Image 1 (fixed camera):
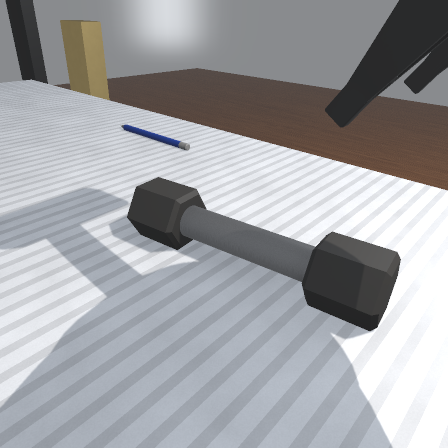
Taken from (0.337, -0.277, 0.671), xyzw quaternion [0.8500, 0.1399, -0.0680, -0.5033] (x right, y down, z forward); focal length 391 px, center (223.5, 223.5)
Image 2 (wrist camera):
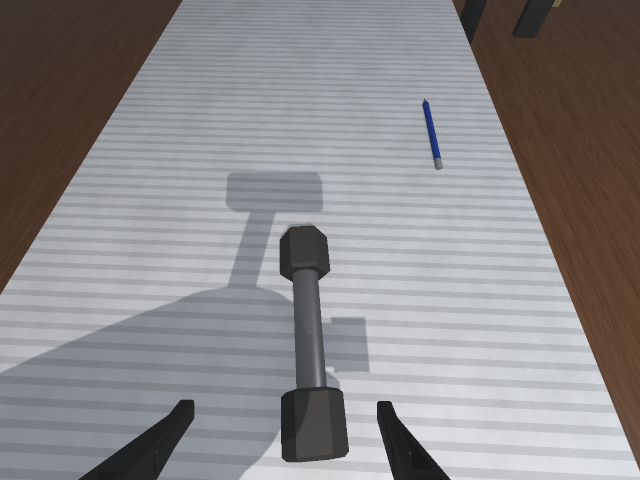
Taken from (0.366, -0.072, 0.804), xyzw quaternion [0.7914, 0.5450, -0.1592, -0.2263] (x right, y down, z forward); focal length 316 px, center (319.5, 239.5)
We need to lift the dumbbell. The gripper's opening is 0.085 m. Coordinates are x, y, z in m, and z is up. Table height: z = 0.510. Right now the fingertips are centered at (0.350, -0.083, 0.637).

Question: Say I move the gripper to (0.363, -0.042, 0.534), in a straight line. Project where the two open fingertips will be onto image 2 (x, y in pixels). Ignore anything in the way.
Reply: (300, 416) and (414, 417)

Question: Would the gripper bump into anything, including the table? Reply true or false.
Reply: true

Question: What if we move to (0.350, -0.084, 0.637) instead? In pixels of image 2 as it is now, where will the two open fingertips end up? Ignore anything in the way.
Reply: (192, 409) and (374, 411)

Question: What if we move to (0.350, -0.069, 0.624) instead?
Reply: (231, 399) and (398, 401)

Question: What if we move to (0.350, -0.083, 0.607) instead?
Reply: (213, 413) and (368, 414)

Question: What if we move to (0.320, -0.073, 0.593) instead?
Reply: (227, 357) and (361, 358)

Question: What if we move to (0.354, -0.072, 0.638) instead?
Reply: (219, 409) and (403, 410)

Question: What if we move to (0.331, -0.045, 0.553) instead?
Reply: (281, 369) and (396, 370)

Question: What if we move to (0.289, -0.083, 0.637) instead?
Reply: (177, 295) and (328, 295)

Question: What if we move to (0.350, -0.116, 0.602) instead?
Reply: (155, 438) and (312, 439)
